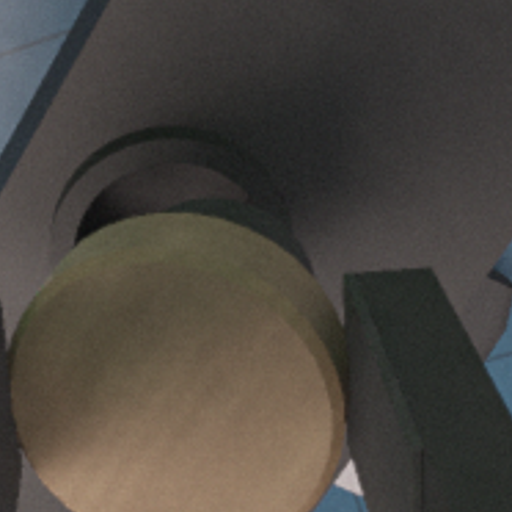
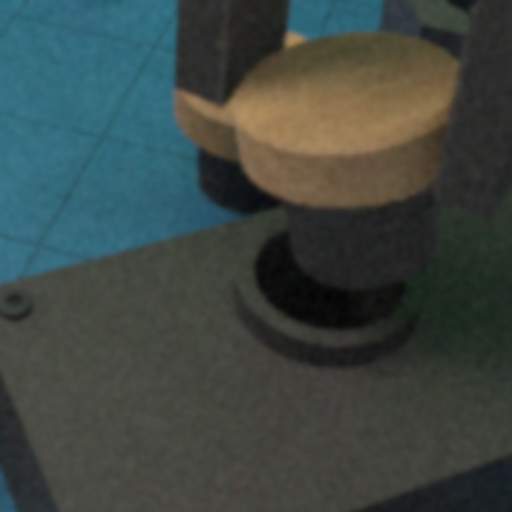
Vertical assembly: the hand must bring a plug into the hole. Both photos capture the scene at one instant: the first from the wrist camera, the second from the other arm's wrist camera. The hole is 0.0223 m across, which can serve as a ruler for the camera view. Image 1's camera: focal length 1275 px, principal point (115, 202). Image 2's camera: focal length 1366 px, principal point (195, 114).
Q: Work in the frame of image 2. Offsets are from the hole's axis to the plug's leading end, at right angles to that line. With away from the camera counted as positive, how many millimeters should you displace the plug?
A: 2 mm
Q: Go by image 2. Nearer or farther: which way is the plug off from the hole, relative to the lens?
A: Nearer
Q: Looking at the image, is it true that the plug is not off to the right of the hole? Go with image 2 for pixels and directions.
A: No
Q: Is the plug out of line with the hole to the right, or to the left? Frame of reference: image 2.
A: right
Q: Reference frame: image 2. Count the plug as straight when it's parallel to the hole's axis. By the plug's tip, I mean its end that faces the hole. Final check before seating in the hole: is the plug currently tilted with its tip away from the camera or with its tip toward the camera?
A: It is tilted with its tip 6° toward the camera.
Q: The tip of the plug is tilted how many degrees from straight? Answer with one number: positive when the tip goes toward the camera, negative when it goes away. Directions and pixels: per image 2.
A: +6°
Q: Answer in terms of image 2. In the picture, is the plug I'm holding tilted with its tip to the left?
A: No
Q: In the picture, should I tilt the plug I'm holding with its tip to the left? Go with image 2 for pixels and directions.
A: Yes
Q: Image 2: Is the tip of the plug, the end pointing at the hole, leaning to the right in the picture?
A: Yes
